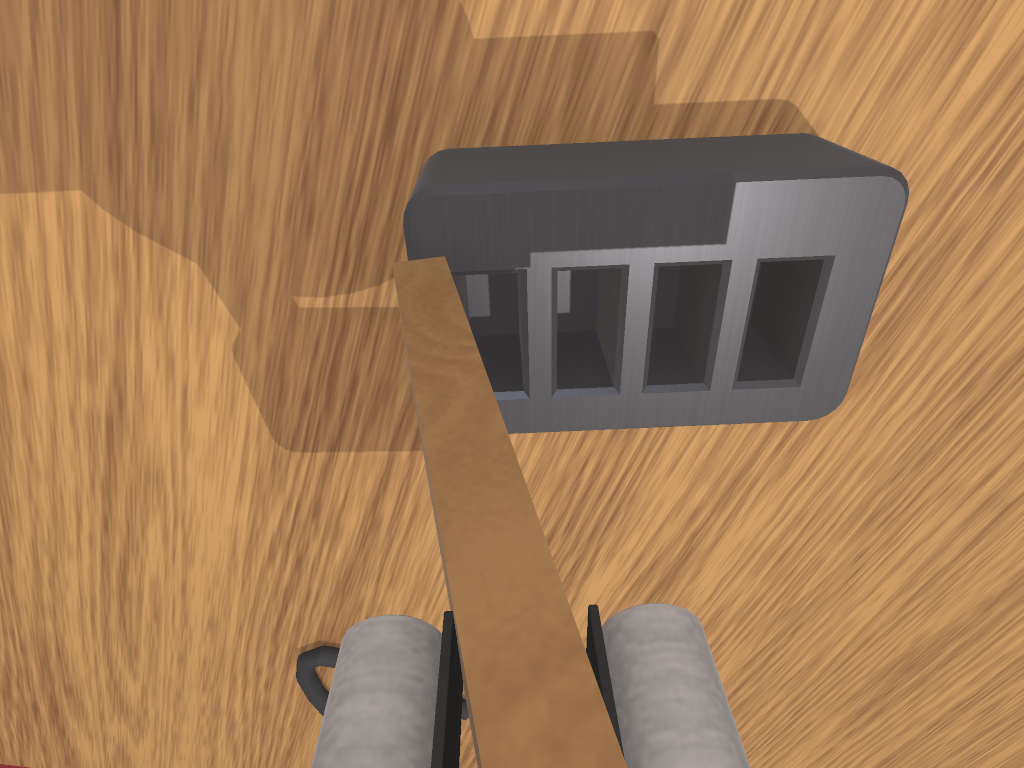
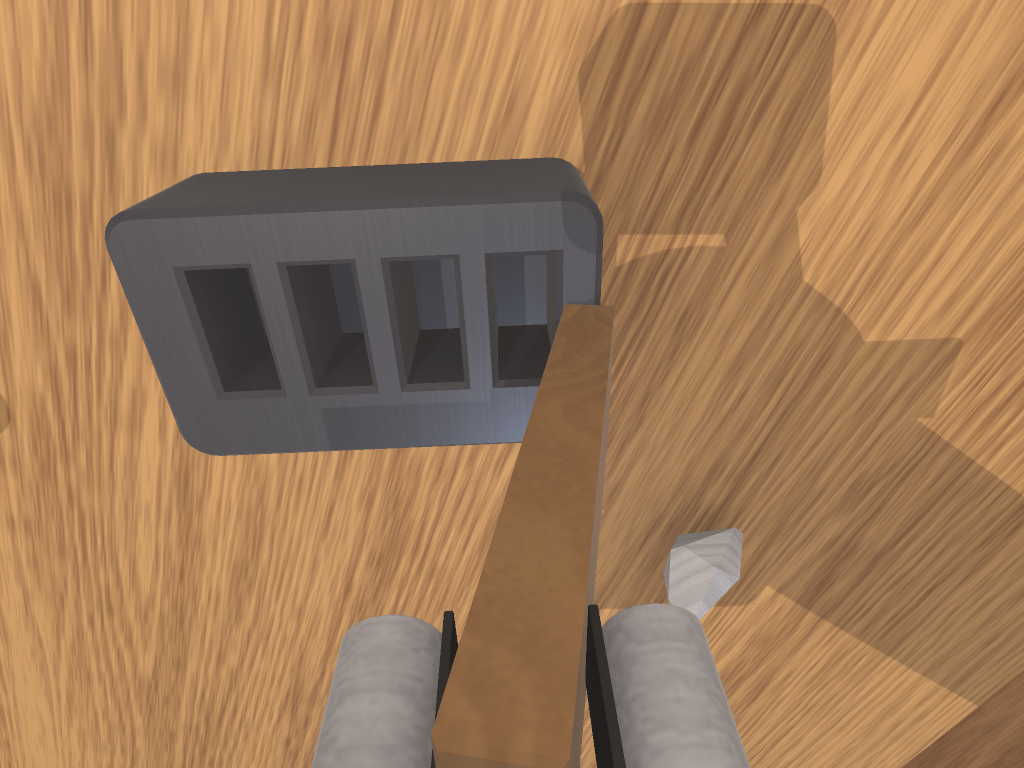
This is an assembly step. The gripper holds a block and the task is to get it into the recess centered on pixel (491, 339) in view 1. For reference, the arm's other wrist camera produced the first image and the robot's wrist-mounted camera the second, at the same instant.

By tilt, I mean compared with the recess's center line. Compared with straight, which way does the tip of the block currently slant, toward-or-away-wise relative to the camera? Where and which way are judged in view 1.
Toward the camera

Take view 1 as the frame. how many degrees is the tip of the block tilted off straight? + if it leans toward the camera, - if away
+2°

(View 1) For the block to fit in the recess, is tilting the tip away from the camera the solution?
Yes

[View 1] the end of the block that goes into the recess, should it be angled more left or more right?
right

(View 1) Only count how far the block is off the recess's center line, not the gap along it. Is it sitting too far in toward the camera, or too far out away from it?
Too far in toward the camera

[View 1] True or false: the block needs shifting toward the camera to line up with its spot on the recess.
False

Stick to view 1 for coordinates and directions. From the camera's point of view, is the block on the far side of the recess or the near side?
The near side

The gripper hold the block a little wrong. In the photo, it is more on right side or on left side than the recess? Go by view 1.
Left side

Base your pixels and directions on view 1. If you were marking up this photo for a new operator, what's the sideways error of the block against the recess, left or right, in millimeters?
Left, 12.5 mm

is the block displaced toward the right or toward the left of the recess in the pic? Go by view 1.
toward the left
